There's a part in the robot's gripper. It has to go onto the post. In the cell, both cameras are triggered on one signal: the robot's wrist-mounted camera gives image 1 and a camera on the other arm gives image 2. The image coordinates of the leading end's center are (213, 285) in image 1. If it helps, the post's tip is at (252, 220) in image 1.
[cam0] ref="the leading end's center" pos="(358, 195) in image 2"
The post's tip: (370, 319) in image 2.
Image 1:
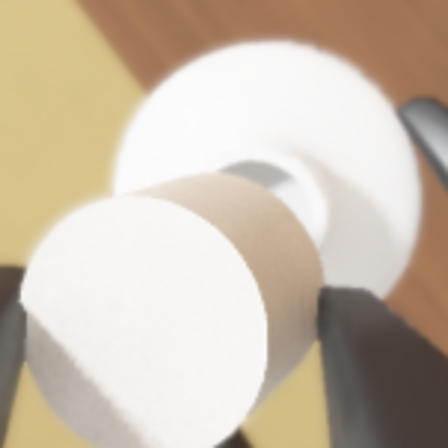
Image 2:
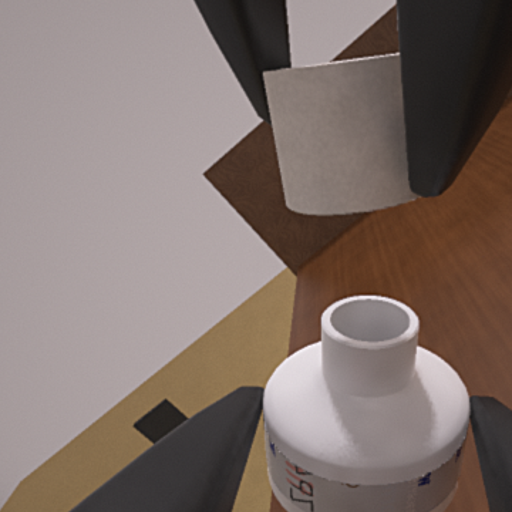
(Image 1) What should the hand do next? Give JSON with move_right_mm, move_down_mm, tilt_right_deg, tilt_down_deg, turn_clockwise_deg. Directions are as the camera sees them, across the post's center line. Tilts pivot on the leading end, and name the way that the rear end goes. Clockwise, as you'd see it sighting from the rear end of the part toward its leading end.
{"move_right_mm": 1.6, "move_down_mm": -2.7, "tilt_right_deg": 12, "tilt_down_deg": 1, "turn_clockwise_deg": 0}
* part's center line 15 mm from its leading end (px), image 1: (161, 316)
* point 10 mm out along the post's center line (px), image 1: (244, 234)
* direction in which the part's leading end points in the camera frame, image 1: [0.38, -0.07, 0.92]
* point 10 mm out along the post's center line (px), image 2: (372, 272)
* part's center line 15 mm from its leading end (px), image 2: (346, 100)
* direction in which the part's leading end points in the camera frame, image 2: [0.12, 0.91, 0.39]
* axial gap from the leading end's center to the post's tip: 24.9 mm
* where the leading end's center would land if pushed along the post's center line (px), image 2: (354, 322)
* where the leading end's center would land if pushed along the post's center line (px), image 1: (239, 241)
